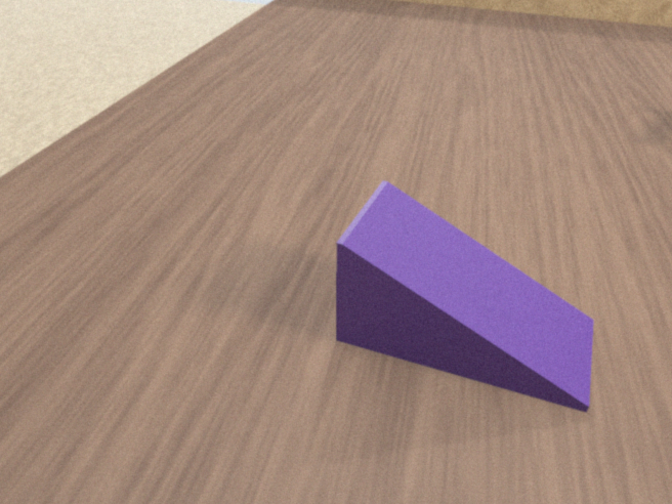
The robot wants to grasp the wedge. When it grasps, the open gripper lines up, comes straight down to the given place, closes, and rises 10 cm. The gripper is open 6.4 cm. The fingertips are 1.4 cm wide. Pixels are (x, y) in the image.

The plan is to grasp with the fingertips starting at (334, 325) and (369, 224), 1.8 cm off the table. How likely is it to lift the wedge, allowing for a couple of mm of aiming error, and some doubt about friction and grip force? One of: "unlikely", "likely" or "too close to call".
too close to call
